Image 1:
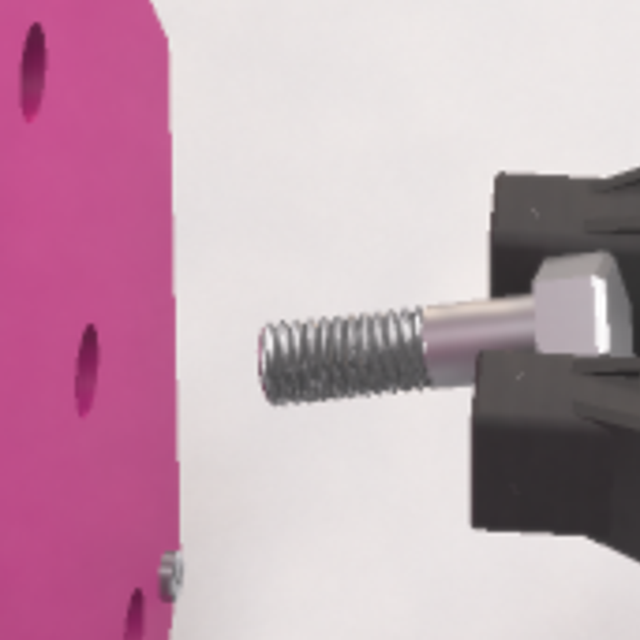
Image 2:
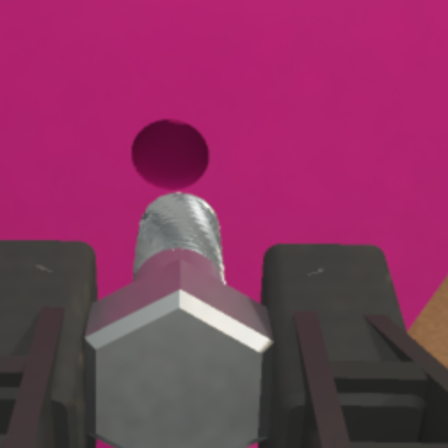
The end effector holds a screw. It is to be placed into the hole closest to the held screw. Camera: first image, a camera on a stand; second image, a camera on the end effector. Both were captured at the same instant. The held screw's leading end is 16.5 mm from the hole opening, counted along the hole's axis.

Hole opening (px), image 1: (87, 371)
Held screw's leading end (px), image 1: (268, 365)
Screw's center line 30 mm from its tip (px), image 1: (588, 330)
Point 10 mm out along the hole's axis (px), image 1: (194, 379)
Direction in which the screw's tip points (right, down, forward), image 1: [-0.98, 0.12, 0.16]
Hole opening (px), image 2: (170, 155)
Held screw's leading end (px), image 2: (178, 229)
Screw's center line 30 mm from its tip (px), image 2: (177, 373)
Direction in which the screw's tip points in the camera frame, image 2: [0.03, -0.33, 0.94]
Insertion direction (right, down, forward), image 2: [0.11, -0.50, 0.86]
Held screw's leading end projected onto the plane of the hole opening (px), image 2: (190, 156)
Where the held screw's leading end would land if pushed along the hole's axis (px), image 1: (92, 352)
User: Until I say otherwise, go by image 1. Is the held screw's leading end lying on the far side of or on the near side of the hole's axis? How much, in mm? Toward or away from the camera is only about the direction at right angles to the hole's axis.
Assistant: Far side, 1 mm
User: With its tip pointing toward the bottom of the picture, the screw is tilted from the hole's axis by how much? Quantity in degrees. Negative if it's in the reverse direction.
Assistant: 9.9
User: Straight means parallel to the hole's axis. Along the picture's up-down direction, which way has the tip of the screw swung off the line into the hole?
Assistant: Downward
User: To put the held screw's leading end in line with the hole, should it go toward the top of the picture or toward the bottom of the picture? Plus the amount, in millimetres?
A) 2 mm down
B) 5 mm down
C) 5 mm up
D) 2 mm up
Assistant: A
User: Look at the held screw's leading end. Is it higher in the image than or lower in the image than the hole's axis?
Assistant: Higher
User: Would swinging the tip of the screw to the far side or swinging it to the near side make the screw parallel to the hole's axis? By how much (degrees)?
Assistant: Near side, 5.5 deg
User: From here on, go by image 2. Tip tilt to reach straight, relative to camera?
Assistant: 11.1° toward the camera.
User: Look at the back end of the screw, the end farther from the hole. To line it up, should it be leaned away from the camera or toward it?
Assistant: Away
